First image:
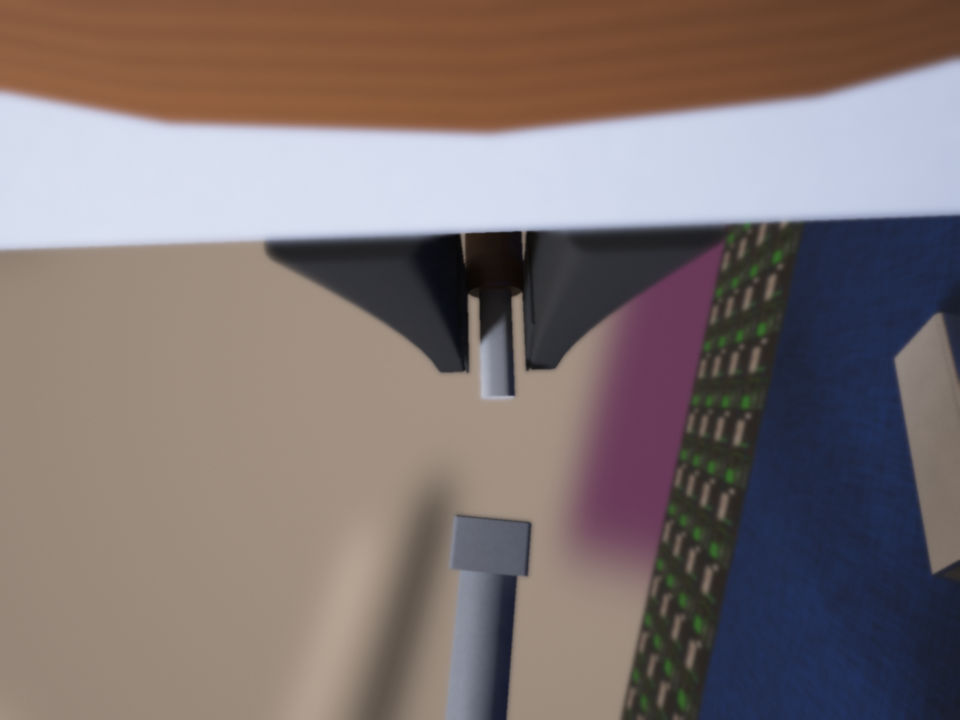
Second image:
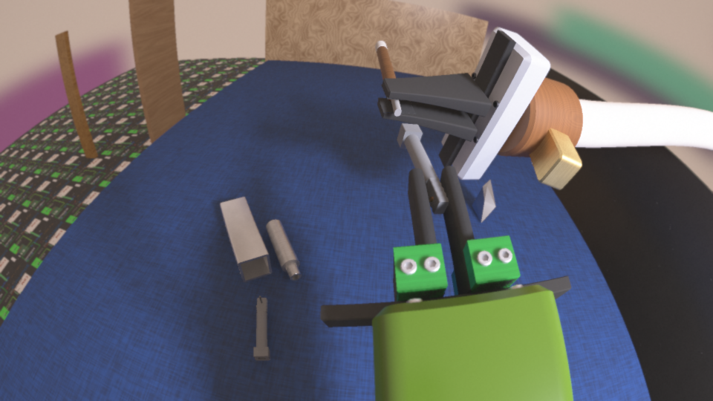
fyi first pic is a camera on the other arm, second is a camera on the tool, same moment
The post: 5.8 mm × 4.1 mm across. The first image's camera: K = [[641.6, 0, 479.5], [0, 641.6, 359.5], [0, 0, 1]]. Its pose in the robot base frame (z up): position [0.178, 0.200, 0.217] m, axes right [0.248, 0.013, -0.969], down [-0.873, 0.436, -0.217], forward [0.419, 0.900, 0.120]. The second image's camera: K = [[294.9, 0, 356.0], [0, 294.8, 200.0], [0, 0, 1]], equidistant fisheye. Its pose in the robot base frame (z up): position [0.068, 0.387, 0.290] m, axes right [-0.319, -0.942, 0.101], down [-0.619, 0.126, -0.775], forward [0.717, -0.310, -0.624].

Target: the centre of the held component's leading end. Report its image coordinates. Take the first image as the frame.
(493, 519)
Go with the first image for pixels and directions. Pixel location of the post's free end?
(498, 397)
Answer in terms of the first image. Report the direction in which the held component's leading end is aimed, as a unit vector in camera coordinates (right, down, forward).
[0.09, -0.95, 0.28]
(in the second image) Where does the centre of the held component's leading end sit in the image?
(407, 132)
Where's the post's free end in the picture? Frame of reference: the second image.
(397, 112)
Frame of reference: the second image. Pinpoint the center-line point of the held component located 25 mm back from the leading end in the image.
(420, 160)
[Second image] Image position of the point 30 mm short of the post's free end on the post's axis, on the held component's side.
(405, 145)
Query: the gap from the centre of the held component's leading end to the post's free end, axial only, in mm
19.9
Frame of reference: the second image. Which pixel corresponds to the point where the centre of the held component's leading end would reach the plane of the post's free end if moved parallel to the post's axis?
(402, 111)
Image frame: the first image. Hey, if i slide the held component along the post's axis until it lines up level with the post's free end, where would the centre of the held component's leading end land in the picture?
(489, 395)
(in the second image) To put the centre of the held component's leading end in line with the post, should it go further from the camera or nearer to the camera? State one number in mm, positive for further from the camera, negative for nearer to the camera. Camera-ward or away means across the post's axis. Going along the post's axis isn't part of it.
0.3
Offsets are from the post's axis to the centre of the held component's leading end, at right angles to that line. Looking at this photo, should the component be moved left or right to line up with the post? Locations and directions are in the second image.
It should be moved left.
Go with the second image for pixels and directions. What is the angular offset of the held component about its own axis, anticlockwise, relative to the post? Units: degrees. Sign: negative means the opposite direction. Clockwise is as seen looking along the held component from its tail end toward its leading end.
0
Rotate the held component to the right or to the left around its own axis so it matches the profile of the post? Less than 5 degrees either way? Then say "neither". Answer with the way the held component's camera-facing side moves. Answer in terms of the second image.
neither
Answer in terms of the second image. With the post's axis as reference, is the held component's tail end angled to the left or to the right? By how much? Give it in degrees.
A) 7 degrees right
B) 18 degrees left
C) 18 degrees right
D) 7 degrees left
A
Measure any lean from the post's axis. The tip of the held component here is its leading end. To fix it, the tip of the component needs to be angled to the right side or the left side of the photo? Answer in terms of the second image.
It needs to be angled to the right side.
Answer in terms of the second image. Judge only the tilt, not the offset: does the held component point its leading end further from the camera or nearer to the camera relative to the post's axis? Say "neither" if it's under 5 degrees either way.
neither
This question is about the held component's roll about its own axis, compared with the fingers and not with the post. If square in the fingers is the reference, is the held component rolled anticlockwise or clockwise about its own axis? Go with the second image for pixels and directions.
Clockwise
